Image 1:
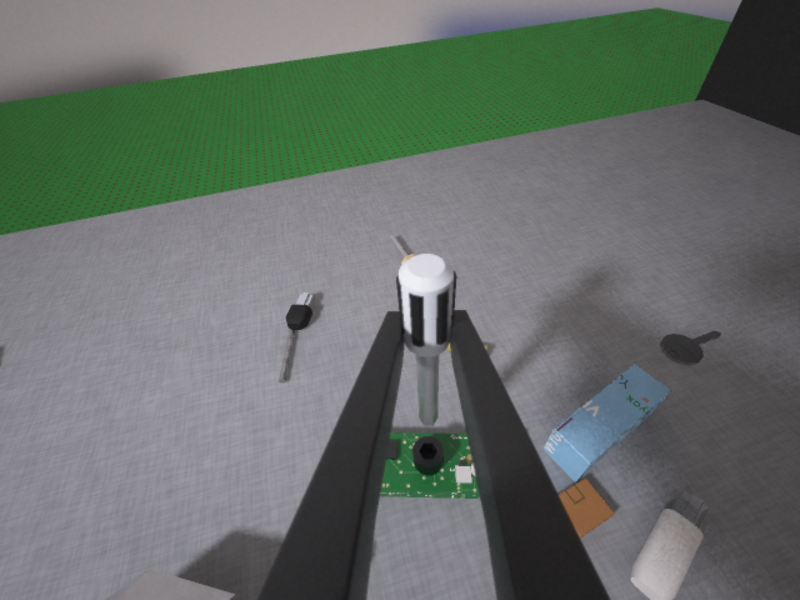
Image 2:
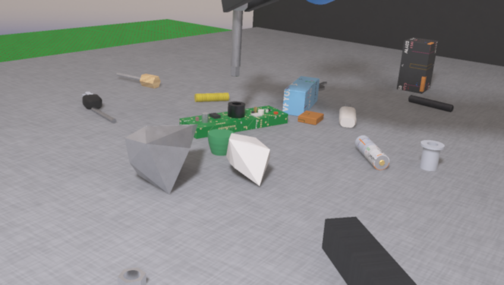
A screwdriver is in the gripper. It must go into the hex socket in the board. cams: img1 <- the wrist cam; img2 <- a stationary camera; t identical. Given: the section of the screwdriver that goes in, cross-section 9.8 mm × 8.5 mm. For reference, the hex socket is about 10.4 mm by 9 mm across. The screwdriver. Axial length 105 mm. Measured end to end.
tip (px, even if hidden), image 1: [428, 418]
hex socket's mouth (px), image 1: [428, 451]
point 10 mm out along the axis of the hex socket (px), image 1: [428, 443]
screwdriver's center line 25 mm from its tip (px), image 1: [428, 393]
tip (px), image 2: [234, 75]
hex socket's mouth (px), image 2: [236, 103]
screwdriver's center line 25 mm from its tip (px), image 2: [236, 50]
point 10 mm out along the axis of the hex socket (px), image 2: [237, 94]
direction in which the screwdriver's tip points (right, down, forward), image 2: [-0.06, 0.94, 0.34]
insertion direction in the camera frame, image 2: [-0.06, 0.94, 0.34]
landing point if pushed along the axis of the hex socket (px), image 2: [233, 102]
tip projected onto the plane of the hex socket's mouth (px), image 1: [428, 440]
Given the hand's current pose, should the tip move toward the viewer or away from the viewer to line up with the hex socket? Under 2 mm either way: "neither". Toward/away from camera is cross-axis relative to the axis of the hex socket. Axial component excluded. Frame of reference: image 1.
toward
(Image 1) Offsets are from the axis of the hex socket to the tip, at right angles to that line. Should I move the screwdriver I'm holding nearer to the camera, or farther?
I should move it nearer.
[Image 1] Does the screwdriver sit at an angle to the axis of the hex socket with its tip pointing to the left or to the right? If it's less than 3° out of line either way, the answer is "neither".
neither
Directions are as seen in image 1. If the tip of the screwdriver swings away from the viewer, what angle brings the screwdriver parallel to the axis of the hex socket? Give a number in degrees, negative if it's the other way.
0
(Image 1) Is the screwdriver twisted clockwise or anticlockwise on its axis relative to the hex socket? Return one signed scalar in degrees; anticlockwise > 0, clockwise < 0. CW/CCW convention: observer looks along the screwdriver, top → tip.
0
